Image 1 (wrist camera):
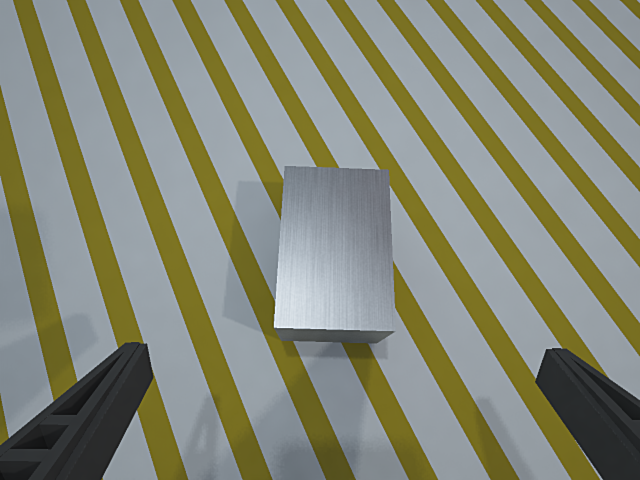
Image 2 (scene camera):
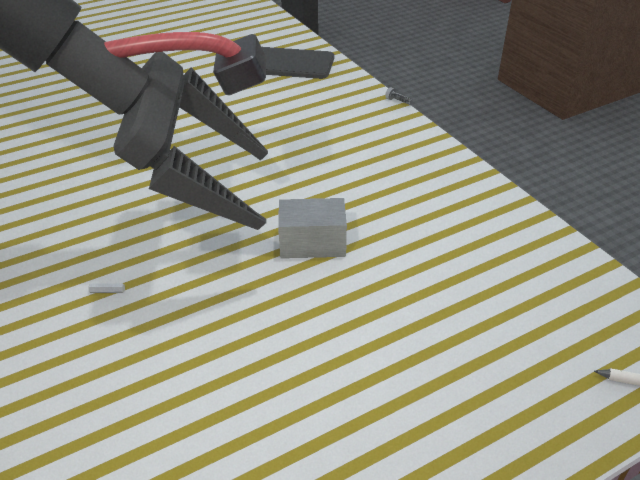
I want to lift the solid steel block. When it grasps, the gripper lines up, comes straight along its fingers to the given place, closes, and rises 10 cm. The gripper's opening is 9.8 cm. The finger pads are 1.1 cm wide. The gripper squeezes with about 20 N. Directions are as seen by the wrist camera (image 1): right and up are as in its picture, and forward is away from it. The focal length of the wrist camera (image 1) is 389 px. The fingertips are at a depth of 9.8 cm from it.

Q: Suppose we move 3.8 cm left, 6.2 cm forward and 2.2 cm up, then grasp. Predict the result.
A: A finger hits the solid steel block on the way in.
